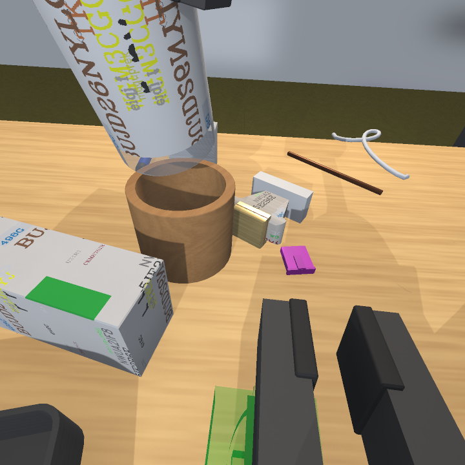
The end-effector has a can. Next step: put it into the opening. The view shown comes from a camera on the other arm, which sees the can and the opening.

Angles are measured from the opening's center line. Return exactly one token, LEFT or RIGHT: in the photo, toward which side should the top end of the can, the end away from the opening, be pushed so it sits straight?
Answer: RIGHT
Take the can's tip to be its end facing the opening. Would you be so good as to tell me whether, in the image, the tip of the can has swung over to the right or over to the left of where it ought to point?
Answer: It has swung 10° over to the right.
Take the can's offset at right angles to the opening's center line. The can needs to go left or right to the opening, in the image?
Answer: Right
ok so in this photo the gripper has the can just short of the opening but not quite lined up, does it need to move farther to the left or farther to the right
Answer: farther to the right
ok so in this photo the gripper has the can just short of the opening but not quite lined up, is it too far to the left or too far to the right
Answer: too far to the left
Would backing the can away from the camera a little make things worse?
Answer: Yes
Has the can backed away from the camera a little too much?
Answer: Yes
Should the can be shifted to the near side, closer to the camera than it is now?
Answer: Yes
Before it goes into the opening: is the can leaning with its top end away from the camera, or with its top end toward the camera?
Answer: toward
